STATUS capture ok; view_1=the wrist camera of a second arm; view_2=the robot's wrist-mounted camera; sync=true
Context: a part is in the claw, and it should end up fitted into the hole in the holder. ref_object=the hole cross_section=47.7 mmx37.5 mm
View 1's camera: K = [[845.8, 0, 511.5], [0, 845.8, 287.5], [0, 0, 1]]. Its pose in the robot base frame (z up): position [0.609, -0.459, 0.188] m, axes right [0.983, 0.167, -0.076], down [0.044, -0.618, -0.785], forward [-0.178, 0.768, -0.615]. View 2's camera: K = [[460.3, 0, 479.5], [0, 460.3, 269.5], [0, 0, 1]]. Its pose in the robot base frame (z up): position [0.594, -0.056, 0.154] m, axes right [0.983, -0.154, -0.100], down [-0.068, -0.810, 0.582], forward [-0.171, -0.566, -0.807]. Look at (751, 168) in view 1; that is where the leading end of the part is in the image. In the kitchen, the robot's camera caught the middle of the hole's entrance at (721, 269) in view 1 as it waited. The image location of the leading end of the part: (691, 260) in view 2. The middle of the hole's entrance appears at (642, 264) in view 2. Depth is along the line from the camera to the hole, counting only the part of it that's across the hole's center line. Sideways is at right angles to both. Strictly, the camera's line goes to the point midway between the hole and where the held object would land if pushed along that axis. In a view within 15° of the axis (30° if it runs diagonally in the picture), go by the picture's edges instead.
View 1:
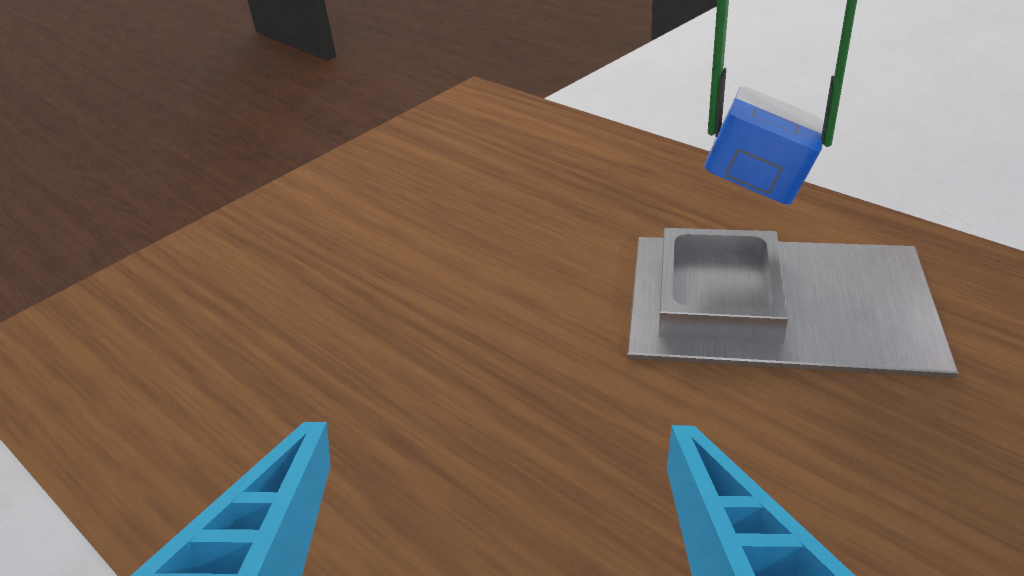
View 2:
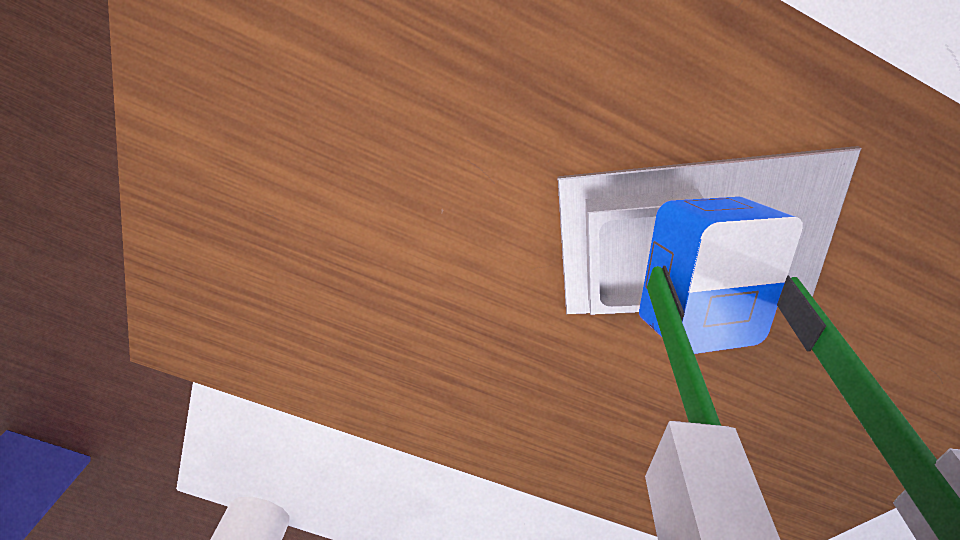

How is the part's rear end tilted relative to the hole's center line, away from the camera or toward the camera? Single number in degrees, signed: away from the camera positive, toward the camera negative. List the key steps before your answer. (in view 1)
If it were straight, the part would be seen about 60° from end-on
It's seen about 71° from end-on
Its rear end leans 71 - 60 = 11° away from the camera, so its leading end points toward the camera
=> 11

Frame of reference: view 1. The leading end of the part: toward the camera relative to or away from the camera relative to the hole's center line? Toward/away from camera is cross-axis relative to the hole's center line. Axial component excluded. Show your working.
View 1: leading end at (751, 168), hole at (721, 269)
View 2: leading end at (691, 260), hole at (642, 264)
Let g be the gap along the axis, d the offset away from view 1's camera, and s the offset to the right in view 1
s ≈ 7.7 mm
In view 1 it looks 40.5 mm out along the axis: 0.8 g + 0.6 d - 0.01 s = 40.5
In view 2 it looks 3.6 mm out along the axis: 0.6 g - 0.75 d + 0.29 s = 3.6
Solving: g = 32.6 mm, d = 24.2 mm
=> Away

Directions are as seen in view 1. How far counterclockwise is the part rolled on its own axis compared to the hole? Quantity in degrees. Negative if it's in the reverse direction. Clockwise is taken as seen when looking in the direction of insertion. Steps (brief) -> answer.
Across its leading end, its midline runs from (710, 151) to (794, 186)
Matched to the hole, that would run from (709, 153) to (793, 183)
So it's rolled about 10° clockwise
=> -10

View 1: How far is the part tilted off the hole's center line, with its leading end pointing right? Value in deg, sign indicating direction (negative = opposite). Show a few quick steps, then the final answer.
Leading end at (751, 168)
20 mm back along its center line: (775, 123)
If it were straight, that would be at (756, 122)
The difference has a component of 18.3 px right
At about 2.73 px/mm, that's 18.3 / 2.73 = 6.7 mm
Its rear end leans asin(6.7 / 20) = 20° that way, so its leading end points left
=> -20
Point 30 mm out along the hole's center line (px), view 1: (727, 205)
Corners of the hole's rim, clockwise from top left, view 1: (674, 233), (766, 236), (774, 309), (672, 304)
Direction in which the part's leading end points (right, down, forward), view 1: [-0.29, 0.79, 0.53]
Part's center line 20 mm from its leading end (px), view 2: (731, 285)
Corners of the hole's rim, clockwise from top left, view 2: (599, 221), (693, 213), (682, 303), (599, 307)
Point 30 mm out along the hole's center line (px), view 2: (656, 307)
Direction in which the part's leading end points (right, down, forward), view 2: [-0.23, -0.41, 0.88]
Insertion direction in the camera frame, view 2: [0.10, -0.58, 0.81]
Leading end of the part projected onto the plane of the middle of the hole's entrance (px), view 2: (670, 216)
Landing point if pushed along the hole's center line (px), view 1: (744, 236)

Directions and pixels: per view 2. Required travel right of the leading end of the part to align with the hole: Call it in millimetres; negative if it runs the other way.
-17.3

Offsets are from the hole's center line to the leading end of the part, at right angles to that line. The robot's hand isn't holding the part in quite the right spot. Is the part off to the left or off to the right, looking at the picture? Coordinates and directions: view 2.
It's off to the right.
